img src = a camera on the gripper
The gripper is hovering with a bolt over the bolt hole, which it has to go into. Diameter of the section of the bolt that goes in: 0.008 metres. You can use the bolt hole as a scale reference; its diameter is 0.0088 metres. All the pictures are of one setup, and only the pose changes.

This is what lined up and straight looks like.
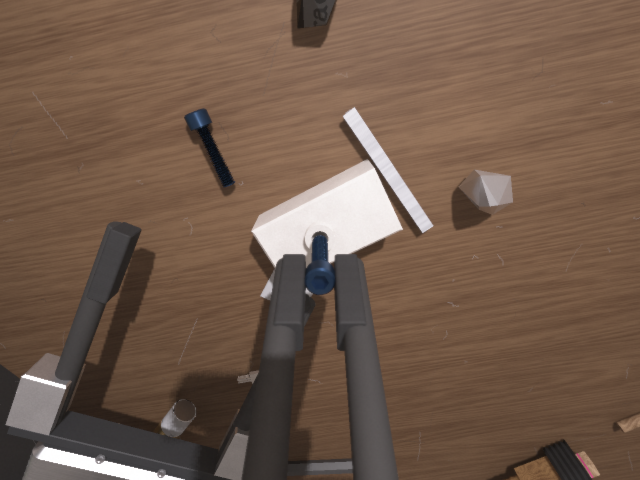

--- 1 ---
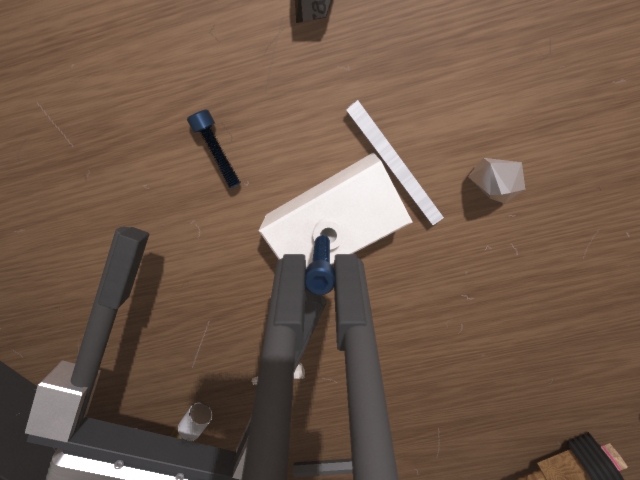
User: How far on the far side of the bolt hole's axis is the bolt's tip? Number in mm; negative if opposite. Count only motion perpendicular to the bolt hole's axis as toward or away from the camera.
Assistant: 2.5

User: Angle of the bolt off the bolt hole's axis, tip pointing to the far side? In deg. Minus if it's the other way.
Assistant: 0

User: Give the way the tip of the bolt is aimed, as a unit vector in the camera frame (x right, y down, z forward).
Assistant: [0.03, -0.39, 0.92]

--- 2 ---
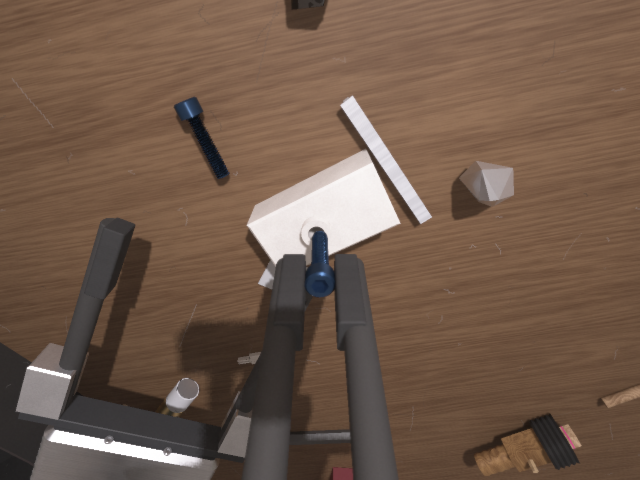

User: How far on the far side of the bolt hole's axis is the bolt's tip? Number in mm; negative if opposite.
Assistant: 0.0

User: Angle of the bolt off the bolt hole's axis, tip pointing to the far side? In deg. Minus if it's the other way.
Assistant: 0

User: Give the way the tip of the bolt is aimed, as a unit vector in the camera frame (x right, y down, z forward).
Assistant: [0.00, -0.48, 0.88]

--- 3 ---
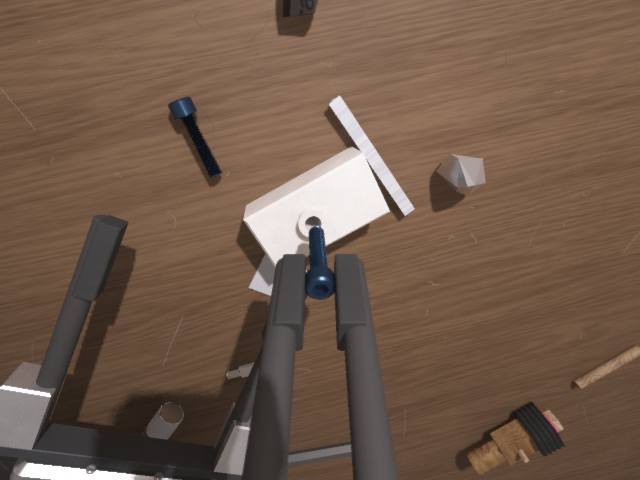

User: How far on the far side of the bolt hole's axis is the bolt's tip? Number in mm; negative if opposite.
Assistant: 0.3

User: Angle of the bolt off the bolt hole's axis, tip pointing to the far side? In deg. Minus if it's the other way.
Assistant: -11

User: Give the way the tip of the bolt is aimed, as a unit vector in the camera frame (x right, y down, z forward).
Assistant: [-0.05, -0.58, 0.82]

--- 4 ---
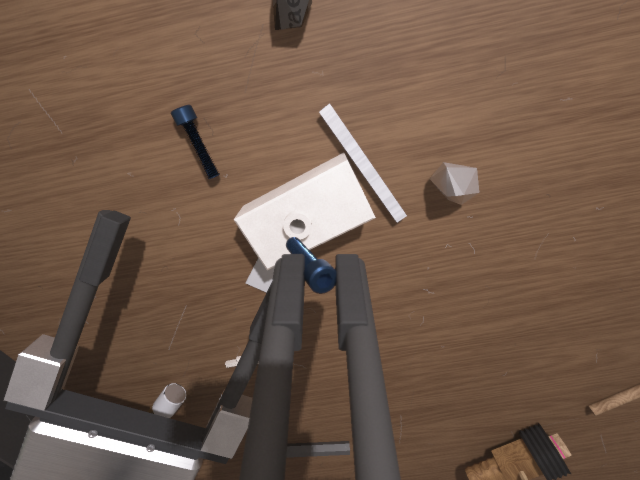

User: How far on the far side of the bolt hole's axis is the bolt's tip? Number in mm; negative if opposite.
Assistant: 1.9

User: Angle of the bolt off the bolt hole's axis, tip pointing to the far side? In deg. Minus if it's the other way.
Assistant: 5

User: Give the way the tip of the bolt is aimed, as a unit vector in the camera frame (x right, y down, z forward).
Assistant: [-0.37, -0.35, 0.86]

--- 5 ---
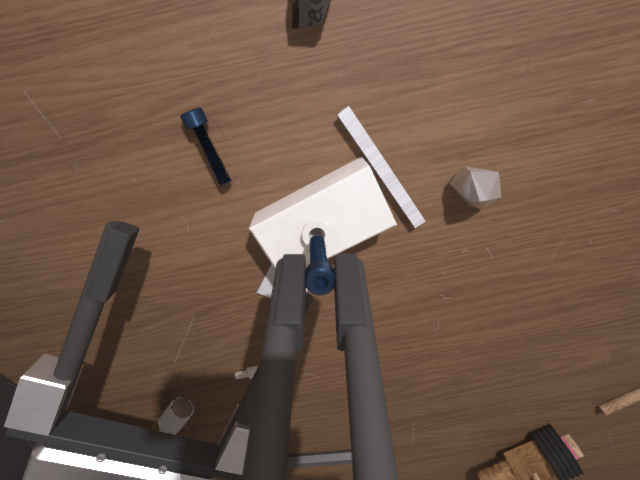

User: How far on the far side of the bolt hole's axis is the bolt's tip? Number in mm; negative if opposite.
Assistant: -0.1

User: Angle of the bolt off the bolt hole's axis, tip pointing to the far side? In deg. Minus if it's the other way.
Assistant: 0

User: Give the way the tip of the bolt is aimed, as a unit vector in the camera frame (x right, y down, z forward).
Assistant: [-0.04, -0.39, 0.92]

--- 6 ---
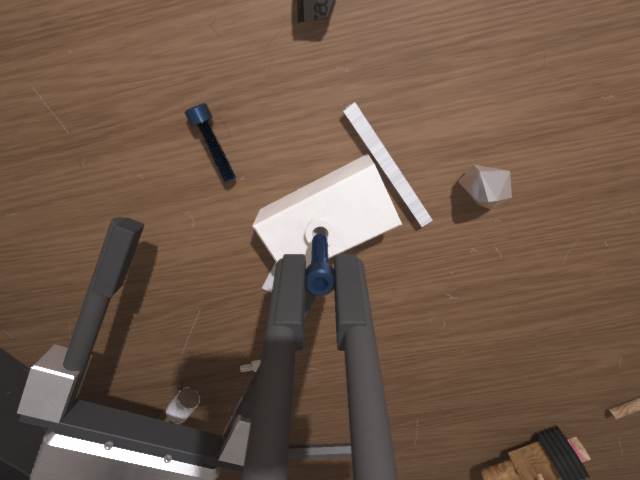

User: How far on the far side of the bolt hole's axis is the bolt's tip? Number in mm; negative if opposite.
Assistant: 0.1

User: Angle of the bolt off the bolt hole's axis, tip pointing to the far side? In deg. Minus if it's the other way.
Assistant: 0

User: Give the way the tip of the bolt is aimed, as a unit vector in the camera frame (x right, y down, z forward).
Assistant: [0.00, -0.42, 0.91]

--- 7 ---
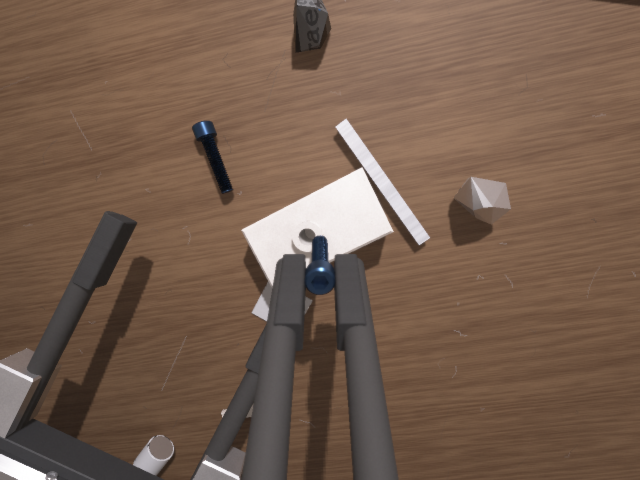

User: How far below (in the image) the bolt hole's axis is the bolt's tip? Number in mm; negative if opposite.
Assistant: 2.4

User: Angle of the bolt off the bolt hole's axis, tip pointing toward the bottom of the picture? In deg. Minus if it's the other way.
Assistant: -14

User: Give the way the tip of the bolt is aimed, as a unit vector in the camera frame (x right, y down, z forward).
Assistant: [0.00, -0.38, 0.92]
